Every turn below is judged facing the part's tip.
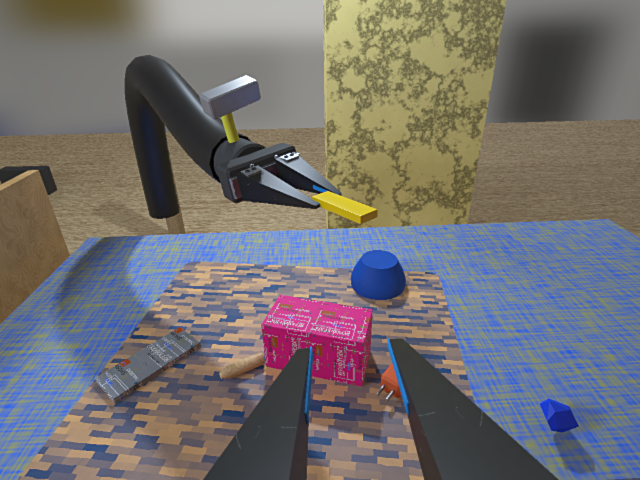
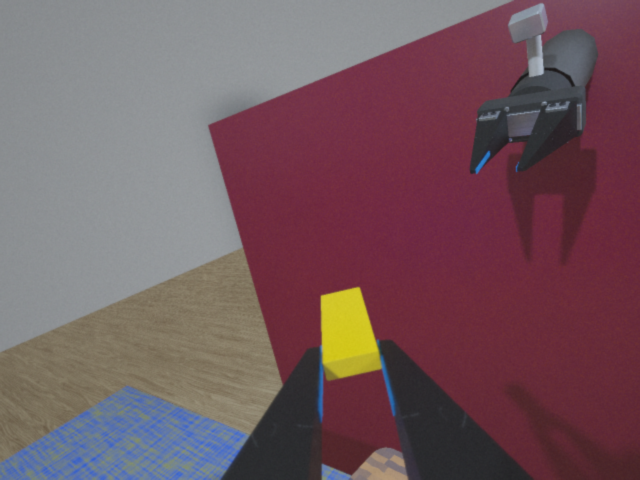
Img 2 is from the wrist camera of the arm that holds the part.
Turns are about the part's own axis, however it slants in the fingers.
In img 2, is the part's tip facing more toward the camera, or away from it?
away

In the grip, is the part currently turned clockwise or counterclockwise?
clockwise
